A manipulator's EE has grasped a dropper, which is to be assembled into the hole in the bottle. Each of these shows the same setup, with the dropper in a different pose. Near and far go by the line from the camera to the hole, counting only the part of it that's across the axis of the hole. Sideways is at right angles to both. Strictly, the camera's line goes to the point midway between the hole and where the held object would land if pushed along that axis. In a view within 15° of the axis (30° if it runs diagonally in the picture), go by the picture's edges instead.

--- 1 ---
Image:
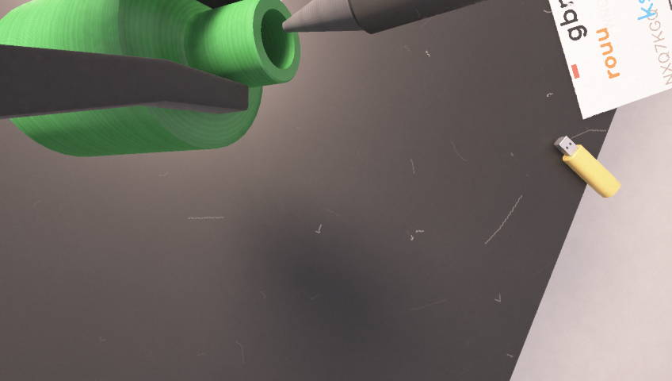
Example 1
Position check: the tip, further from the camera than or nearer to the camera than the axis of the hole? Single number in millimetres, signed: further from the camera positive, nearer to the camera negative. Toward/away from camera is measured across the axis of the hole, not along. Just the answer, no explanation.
-1.6
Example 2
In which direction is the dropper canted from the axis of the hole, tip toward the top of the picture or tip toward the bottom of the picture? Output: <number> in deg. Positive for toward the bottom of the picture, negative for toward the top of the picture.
+5
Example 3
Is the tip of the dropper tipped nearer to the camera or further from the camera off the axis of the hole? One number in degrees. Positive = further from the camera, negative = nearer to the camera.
+3
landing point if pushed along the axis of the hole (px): [272, 30]

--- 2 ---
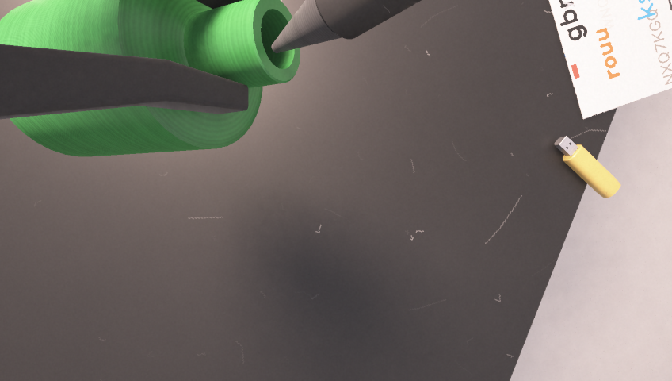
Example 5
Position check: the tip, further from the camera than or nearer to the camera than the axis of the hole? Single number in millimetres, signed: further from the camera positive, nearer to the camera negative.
-2.9
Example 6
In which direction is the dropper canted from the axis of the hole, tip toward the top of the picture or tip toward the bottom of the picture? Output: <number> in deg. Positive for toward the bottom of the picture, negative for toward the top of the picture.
+15
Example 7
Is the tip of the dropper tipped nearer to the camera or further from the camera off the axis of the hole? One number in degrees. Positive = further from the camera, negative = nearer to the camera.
+11
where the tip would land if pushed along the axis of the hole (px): [273, 48]

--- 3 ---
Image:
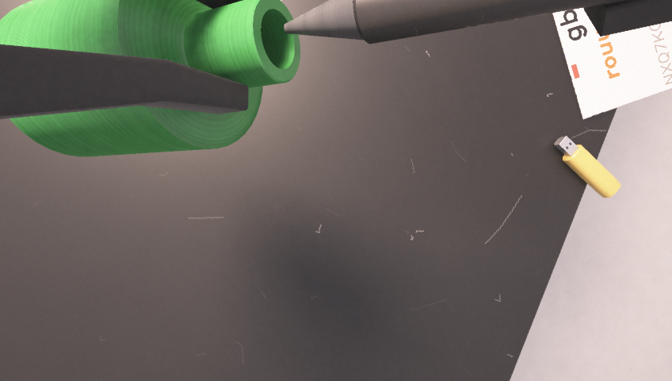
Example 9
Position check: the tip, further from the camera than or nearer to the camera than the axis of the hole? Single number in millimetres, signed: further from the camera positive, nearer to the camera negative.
+3.7
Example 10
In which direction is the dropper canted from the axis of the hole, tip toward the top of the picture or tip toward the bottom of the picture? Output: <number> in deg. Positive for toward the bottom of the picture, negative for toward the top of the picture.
-1
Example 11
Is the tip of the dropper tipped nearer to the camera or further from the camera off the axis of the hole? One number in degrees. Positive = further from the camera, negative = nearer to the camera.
-4
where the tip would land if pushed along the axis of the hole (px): [284, 29]

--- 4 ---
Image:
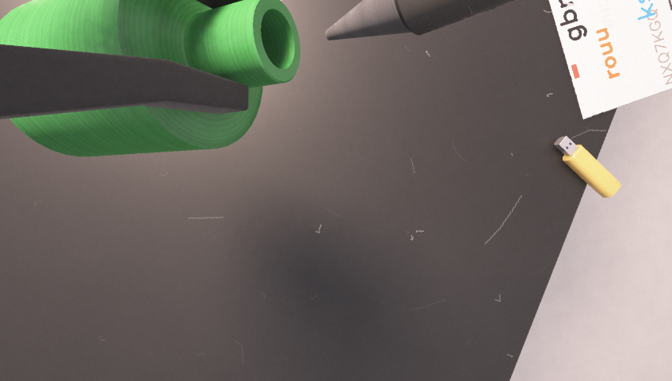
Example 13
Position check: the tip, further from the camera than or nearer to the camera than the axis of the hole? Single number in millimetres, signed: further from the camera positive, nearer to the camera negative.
+0.9
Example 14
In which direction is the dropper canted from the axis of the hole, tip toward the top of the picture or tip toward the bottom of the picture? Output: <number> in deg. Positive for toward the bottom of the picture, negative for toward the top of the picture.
+9
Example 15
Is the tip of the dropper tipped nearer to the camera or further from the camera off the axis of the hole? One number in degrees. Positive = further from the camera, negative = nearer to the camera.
+6
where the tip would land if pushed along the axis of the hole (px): [281, 44]
